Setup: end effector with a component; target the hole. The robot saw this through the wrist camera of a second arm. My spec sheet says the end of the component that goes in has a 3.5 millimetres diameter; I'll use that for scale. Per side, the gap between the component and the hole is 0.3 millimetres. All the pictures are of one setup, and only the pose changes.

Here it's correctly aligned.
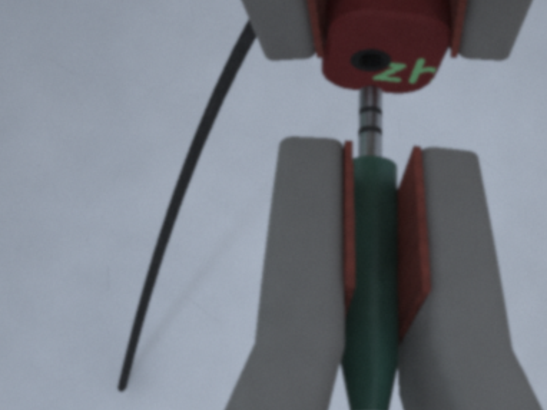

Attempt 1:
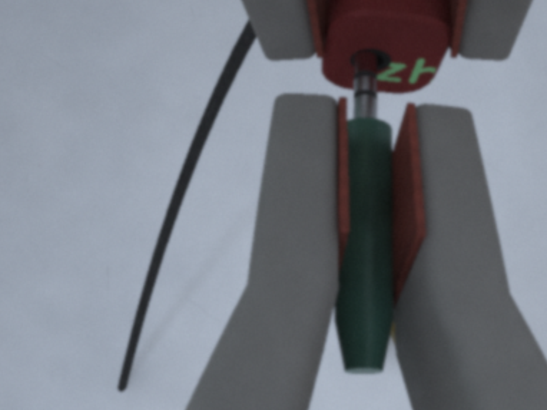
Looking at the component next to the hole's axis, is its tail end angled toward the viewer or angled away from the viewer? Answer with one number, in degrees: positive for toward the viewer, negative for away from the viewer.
0
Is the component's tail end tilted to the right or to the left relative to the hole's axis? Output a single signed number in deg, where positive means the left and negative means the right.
0
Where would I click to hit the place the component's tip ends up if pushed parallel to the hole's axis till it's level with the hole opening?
(365, 54)
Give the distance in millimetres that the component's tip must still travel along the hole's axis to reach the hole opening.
0.2 mm

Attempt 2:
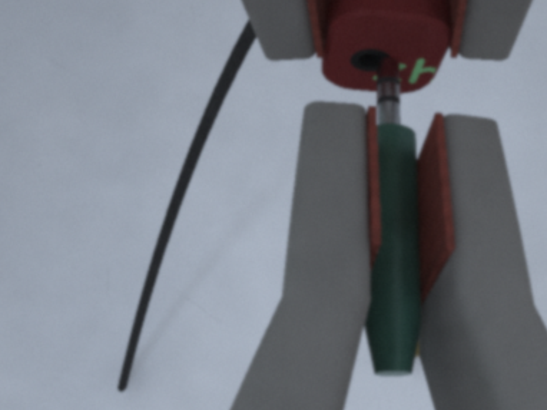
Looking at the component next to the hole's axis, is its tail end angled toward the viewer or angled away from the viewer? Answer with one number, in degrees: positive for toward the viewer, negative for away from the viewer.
-1
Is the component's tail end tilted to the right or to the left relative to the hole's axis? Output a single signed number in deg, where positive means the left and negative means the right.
-1
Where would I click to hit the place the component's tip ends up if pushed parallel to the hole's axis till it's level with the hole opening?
(387, 60)
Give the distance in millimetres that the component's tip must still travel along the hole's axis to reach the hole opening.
0.2 mm

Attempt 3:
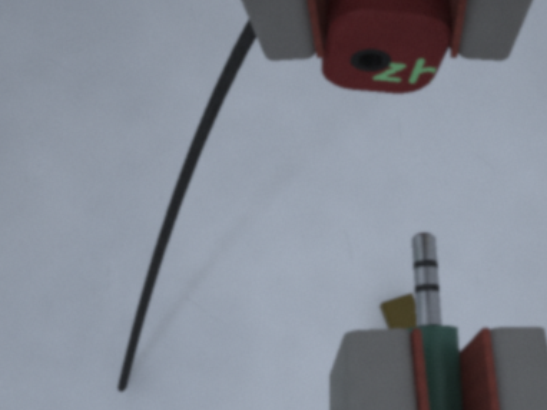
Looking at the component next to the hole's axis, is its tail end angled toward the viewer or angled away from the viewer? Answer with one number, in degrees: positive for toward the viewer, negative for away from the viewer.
-4
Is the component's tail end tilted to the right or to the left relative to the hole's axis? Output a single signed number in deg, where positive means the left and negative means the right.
-3
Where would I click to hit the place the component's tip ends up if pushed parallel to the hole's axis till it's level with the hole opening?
(419, 66)
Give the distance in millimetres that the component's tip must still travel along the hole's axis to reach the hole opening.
29.7 mm

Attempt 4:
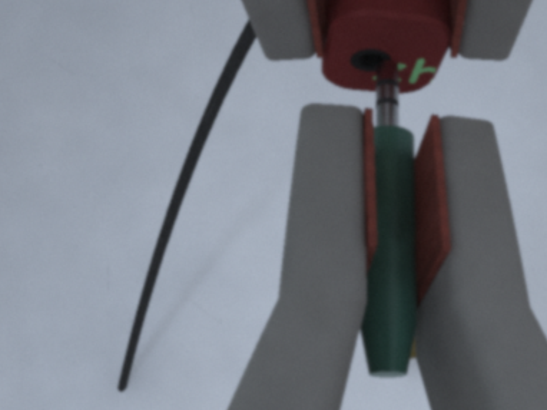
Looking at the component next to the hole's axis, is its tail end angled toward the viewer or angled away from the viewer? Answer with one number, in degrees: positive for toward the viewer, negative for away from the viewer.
0
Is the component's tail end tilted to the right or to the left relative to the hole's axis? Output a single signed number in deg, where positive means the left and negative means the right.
0
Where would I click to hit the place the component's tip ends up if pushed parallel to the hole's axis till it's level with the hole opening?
(387, 62)
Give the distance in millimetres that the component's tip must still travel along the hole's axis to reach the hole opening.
0.3 mm

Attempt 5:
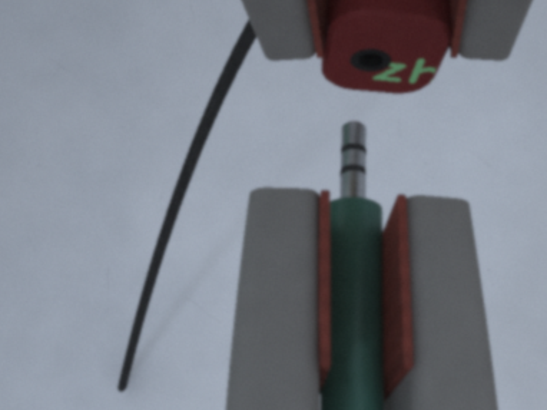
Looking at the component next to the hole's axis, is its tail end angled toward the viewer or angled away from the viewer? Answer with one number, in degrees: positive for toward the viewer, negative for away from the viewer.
4
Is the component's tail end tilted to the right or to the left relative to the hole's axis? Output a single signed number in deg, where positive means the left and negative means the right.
0
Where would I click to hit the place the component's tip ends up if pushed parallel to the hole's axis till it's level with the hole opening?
(355, 45)
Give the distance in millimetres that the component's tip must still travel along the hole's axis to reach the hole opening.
14.8 mm
